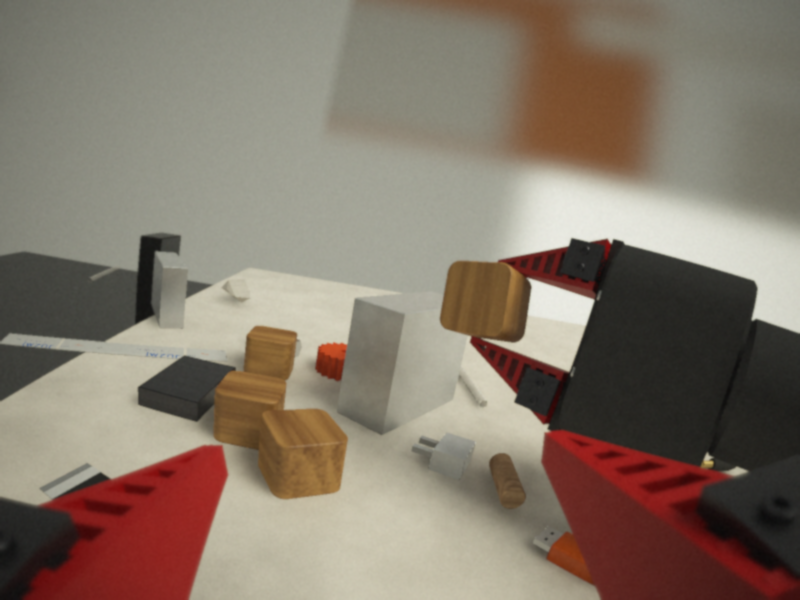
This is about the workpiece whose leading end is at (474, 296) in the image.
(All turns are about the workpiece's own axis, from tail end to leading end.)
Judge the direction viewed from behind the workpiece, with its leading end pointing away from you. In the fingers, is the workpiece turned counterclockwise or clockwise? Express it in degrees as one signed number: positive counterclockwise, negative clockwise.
-11
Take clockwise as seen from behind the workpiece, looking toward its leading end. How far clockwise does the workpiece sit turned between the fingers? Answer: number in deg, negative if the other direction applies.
11
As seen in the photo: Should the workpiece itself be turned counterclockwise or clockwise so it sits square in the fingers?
Clockwise
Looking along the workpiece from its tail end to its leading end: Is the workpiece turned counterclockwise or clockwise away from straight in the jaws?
Clockwise
